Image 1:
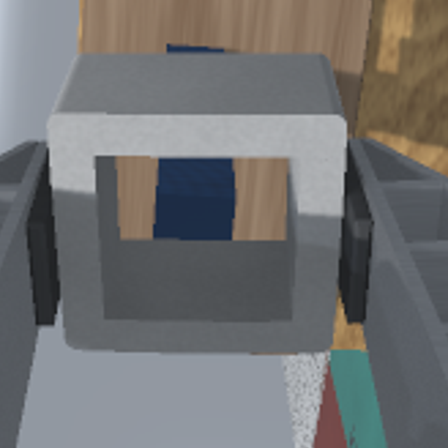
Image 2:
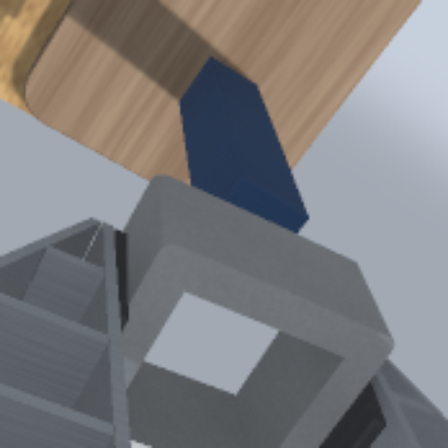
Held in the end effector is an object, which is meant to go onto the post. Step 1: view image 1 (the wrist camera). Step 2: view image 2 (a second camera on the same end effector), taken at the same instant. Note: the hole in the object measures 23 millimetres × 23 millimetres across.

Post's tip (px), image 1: (193, 229)
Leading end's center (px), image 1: (201, 167)
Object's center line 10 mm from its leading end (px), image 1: (199, 204)
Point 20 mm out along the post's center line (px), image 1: (192, 310)
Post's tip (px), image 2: (254, 229)
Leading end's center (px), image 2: (206, 311)
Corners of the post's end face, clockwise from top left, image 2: (244, 179), (309, 218), (263, 277), (199, 241)
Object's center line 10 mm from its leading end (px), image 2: (214, 352)
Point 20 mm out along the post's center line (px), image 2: (273, 303)
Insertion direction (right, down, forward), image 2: [-0.12, -0.60, 0.79]
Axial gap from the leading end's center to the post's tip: 4.7 mm
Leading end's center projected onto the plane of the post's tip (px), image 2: (203, 294)
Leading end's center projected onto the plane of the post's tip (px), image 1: (201, 152)
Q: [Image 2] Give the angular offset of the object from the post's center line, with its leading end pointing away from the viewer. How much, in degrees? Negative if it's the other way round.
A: -1
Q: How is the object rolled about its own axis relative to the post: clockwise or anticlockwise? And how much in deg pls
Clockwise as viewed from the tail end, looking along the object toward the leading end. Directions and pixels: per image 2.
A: 5 deg anticlockwise
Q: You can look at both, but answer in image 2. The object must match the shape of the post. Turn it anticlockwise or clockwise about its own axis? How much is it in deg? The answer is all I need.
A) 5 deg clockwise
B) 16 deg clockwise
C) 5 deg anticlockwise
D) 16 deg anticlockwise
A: A
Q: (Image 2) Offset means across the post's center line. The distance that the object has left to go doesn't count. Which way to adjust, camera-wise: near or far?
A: Near.
